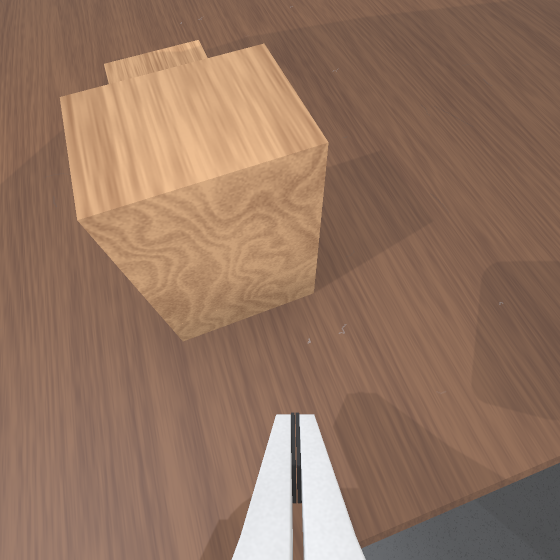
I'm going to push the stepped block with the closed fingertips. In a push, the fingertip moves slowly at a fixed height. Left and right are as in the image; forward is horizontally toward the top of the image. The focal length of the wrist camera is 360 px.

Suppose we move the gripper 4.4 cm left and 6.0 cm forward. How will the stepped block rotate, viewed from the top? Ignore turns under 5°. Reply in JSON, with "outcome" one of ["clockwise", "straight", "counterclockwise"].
{"outcome": "clockwise"}

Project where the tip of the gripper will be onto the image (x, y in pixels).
(161, 237)

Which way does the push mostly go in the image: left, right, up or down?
up

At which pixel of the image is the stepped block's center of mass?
(199, 176)
